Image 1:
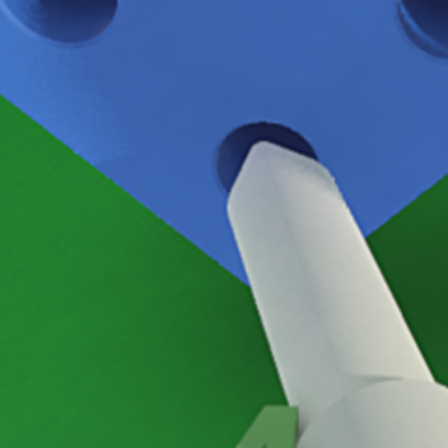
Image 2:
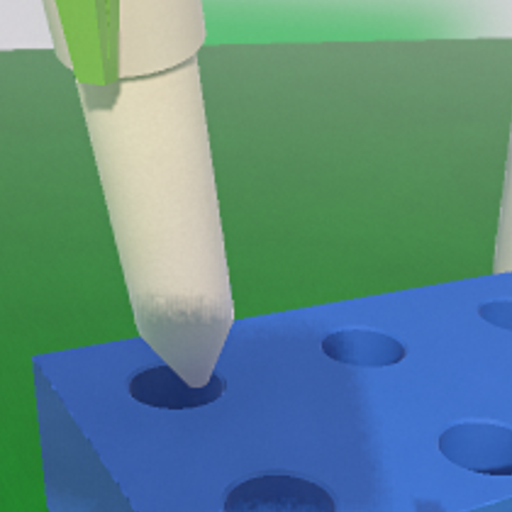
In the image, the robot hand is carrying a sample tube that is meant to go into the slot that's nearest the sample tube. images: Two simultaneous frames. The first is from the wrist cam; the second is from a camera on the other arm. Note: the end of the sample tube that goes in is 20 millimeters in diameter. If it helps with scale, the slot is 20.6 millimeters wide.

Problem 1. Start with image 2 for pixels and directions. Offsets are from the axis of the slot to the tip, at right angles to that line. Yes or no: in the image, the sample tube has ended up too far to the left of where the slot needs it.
No
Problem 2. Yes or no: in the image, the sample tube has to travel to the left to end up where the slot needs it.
Yes
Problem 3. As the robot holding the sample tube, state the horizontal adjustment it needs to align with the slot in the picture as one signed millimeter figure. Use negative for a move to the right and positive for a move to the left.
+4.6 mm
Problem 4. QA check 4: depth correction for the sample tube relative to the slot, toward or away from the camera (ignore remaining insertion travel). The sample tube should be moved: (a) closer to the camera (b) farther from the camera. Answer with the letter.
b
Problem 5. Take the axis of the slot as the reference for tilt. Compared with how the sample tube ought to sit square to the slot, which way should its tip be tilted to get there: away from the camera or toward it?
Toward it
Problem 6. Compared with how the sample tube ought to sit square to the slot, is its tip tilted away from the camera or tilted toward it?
Away from the camera
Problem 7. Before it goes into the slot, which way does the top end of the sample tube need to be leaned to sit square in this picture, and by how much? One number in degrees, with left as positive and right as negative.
-8.2°
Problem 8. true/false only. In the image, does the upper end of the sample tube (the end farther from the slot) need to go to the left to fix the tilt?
false
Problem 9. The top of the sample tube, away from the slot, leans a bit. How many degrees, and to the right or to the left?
8.2° to the left
